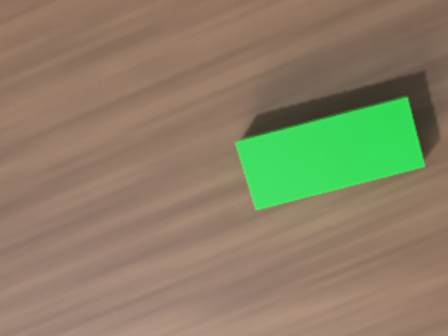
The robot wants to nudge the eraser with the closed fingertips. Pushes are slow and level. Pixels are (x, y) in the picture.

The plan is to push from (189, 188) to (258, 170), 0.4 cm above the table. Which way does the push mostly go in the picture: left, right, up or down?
right

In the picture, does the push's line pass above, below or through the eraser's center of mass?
Through it

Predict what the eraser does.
It slides along with almost no turn.
